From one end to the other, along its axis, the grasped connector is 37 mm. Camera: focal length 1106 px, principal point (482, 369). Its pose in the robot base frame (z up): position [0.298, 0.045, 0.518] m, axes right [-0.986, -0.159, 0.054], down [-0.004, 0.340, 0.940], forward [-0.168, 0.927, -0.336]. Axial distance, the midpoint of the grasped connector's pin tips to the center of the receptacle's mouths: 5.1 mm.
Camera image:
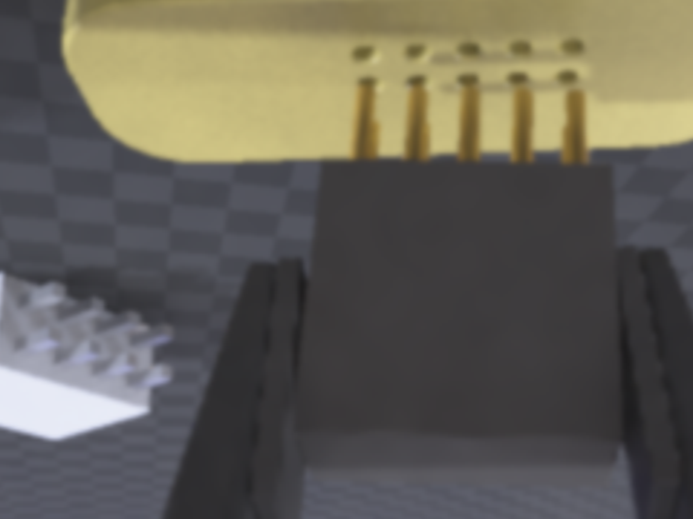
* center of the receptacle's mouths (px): (468, 67)
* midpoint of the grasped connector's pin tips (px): (470, 110)
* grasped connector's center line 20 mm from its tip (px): (464, 283)
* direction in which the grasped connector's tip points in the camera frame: [0.02, -0.89, 0.45]
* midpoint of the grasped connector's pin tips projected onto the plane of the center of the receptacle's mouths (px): (468, 67)

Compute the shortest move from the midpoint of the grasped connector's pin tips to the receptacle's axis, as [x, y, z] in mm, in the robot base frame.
[0.0, 0.0, 0.0]

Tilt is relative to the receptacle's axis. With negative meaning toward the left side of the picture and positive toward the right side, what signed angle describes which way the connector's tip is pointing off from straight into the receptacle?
+4°

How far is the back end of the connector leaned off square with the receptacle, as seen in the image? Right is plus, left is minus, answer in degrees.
-4°

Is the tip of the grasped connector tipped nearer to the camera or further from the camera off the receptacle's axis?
further

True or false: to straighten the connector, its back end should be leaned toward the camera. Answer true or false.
false

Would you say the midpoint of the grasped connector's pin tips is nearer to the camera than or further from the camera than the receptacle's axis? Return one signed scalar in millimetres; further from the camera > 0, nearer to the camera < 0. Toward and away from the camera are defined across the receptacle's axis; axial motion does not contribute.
0.0

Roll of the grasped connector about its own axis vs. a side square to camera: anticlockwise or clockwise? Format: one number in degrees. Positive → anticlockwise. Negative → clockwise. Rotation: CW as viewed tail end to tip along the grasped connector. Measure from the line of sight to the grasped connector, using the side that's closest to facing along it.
2

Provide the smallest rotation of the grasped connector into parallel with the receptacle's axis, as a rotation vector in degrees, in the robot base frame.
[-6, -6, 0]

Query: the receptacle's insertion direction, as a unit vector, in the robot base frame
[0.00, 0.00, -1.00]
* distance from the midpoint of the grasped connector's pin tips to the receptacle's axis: 0.0 mm
